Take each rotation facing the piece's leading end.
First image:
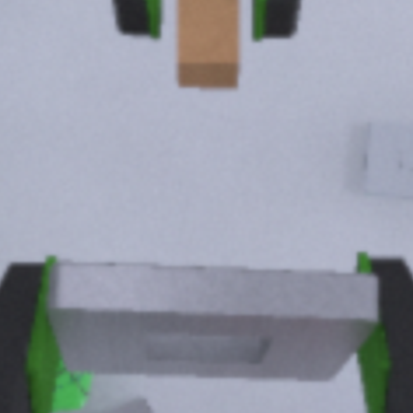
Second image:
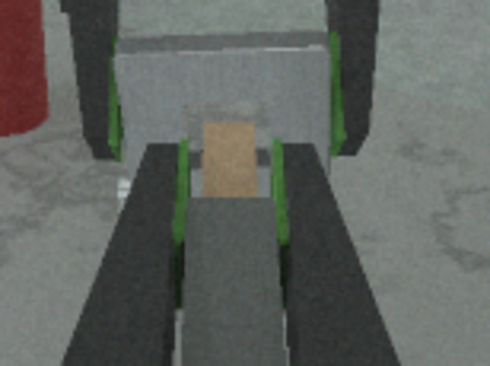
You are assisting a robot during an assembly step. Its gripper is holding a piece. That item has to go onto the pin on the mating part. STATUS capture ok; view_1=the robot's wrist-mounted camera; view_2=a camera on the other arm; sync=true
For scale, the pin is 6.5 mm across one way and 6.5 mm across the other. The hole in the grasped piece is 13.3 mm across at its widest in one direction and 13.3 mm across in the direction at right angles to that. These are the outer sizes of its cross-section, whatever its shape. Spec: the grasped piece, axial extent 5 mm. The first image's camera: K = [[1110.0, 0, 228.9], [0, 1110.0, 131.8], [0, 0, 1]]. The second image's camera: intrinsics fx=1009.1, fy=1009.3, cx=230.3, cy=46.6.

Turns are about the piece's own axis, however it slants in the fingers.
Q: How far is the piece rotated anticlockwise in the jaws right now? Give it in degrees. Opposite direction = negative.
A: 3

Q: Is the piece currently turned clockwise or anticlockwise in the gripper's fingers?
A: Anticlockwise

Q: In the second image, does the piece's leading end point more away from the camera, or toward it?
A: Toward
